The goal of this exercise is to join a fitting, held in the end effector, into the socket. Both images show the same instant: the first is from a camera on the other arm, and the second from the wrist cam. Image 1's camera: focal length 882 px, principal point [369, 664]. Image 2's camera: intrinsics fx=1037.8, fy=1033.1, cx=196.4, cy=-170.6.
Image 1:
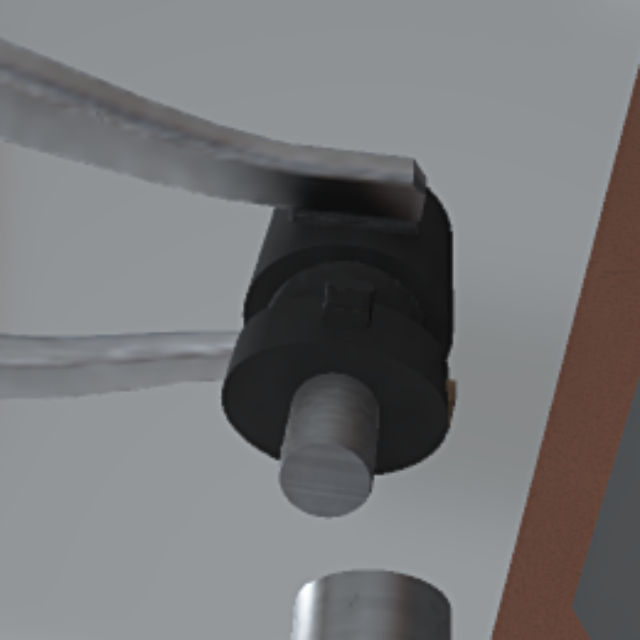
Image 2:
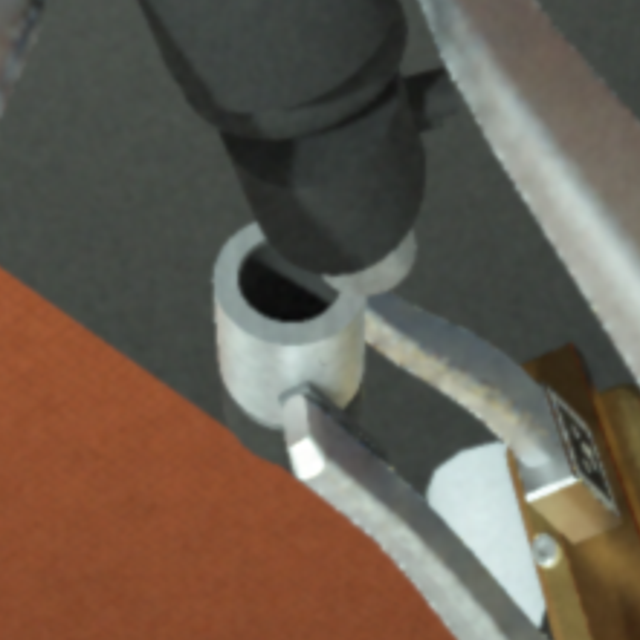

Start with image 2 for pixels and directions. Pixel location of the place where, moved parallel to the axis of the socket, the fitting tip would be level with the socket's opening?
[365, 325]
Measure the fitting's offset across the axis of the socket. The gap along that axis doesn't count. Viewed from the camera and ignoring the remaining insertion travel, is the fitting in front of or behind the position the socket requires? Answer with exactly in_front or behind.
in_front
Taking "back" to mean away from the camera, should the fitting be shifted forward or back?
back
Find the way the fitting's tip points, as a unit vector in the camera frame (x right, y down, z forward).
[0.32, 0.86, 0.40]
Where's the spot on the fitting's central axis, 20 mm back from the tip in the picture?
[317, 118]
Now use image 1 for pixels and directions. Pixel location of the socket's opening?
[373, 611]
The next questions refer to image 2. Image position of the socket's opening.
[289, 277]
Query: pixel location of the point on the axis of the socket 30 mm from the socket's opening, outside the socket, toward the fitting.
[285, 85]
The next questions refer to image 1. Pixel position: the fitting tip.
[324, 481]
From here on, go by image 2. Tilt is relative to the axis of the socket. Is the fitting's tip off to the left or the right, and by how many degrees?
The right, 15.6°
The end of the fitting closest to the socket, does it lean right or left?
It leans right.
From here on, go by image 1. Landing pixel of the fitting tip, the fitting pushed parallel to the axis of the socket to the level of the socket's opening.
[318, 569]
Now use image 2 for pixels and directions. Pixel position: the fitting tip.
[367, 255]
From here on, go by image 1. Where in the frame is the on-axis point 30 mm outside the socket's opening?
[382, 410]
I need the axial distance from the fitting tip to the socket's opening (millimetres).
11.6
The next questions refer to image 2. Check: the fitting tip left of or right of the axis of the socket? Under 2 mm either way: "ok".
right
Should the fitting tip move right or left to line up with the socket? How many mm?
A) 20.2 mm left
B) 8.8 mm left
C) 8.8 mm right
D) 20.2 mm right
B
